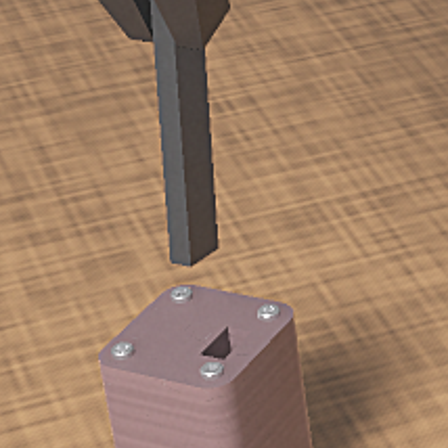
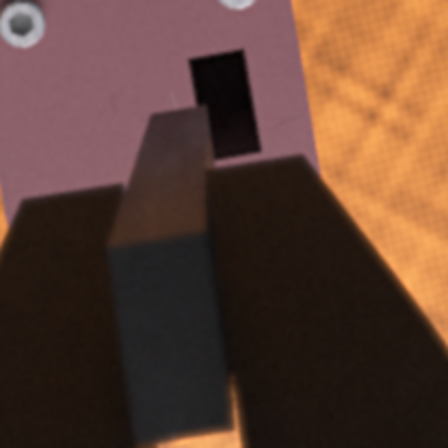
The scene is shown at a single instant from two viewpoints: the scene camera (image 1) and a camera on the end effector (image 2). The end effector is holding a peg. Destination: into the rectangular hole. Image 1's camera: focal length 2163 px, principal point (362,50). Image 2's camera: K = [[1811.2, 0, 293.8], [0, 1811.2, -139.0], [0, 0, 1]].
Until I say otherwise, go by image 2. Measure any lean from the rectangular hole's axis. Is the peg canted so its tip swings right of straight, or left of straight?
Right

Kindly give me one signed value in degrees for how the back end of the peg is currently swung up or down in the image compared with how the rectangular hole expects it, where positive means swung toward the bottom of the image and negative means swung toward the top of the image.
-8°

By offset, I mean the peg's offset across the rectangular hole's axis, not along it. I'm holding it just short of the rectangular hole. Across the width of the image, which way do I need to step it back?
To the right.

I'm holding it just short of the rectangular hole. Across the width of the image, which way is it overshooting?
To the left.

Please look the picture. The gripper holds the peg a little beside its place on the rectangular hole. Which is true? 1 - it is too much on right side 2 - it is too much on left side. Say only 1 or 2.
2

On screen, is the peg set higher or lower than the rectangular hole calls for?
lower

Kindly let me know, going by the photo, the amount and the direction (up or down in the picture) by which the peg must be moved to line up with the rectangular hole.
Up, 1 mm
